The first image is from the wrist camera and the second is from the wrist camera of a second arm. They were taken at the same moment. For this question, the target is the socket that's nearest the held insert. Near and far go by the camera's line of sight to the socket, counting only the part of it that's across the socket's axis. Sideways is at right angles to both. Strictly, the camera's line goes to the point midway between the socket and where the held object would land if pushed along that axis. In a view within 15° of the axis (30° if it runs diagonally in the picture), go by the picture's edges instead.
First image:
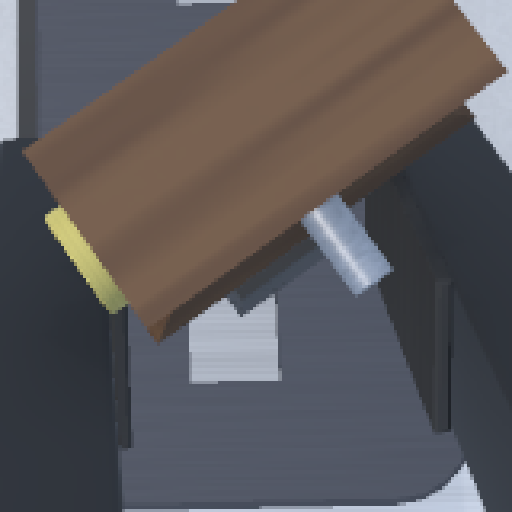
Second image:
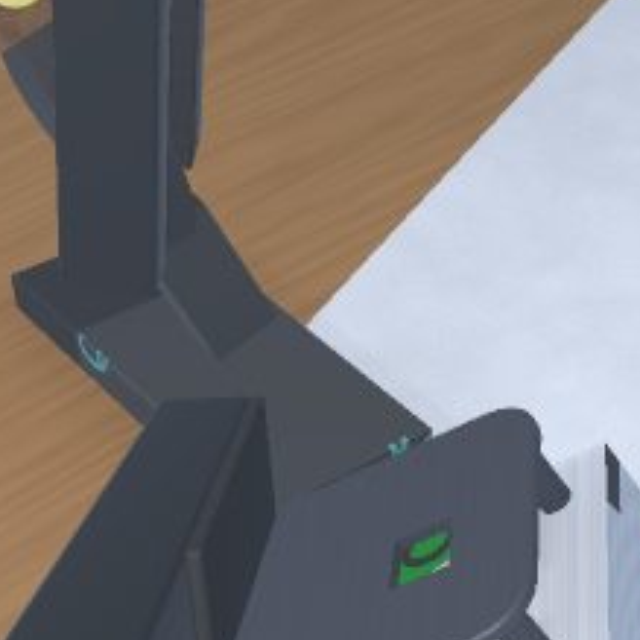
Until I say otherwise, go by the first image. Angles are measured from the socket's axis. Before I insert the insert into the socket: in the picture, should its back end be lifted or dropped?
Lifted
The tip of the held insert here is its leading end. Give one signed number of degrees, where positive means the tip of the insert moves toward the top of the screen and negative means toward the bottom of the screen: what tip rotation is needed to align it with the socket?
-9
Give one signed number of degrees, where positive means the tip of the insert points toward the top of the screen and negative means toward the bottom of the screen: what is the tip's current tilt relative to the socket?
9
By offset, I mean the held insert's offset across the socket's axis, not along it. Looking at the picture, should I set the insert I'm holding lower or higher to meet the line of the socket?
higher
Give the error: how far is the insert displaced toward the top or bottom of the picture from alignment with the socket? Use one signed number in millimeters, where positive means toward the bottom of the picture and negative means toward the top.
+1.6 mm
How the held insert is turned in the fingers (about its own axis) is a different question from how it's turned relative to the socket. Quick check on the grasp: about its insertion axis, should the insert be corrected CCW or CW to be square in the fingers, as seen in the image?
CW
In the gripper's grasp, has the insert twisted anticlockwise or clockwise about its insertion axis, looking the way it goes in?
Anticlockwise
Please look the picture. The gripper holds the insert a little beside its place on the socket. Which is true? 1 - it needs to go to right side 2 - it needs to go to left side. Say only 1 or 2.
1
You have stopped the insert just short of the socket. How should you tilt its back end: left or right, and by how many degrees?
Right, 3°
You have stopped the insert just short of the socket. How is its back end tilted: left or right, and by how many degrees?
Left, 3°
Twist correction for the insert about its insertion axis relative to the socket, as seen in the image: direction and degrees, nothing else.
clockwise 34°
